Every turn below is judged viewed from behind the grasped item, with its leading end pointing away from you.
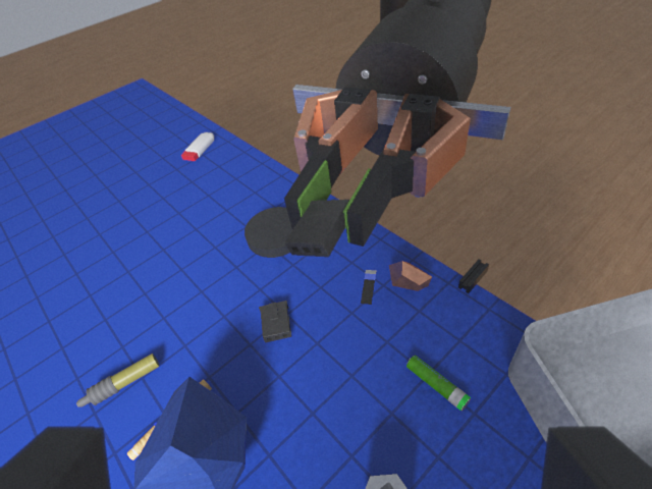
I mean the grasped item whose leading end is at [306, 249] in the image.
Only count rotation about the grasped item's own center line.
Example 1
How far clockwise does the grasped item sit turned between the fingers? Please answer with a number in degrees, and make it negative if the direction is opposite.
16.9
